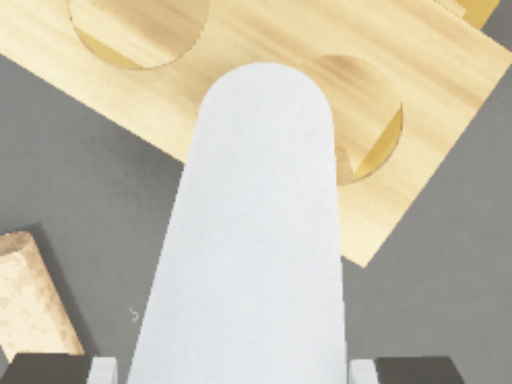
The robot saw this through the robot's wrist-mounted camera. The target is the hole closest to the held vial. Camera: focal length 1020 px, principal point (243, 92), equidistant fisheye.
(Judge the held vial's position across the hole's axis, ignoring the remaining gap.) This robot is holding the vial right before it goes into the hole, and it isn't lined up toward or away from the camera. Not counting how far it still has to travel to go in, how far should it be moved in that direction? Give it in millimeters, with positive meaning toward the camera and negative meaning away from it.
-3.7 mm
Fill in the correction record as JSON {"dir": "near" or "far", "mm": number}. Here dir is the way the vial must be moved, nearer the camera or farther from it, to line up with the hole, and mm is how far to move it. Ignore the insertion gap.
{"dir": "far", "mm": 3.7}
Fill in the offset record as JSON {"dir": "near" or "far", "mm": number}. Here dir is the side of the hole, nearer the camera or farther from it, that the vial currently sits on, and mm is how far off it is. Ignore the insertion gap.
{"dir": "near", "mm": 3.7}
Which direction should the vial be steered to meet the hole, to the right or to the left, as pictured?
It should be steered to the right.
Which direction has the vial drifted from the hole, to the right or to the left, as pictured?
It has drifted to the left.
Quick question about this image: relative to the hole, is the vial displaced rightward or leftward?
It's displaced leftward.
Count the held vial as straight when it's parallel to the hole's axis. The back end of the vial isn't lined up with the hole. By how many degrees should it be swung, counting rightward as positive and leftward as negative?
+4°
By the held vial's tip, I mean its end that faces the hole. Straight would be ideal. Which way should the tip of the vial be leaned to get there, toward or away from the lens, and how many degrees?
Away from the lens, 4°
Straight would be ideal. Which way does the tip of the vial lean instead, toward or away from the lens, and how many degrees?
Toward the lens, 4°
